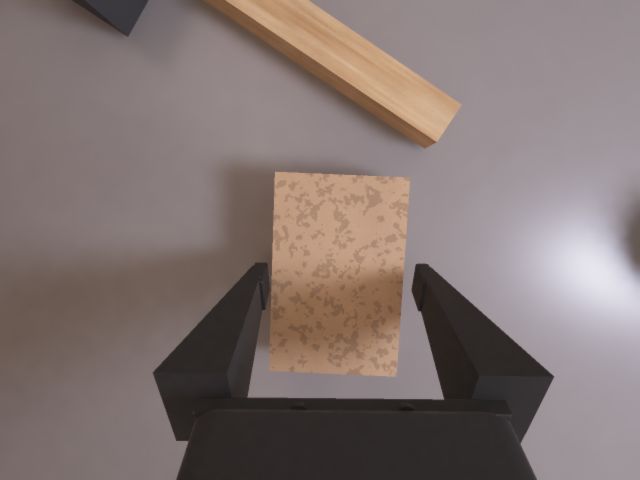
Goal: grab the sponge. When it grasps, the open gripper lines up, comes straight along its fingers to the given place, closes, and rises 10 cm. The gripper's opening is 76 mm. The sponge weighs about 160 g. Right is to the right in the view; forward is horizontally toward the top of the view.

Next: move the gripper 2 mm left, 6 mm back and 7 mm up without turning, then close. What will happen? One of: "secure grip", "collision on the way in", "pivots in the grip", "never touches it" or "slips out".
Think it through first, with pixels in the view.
Open fingertips: [262, 290] and [411, 291]
Their height above the table: 30 mm
Way in: clear.
The fingers overlap it by 3 mm from their tips.
Width at the pads: 66 mm
Once gripped, the pads press on it head-on.
Weight: about 160 g
Center of mass: [336, 271]
The pads can hold that.
Answer: secure grip

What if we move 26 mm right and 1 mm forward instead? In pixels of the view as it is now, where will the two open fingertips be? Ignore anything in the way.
[318, 274] and [462, 275]
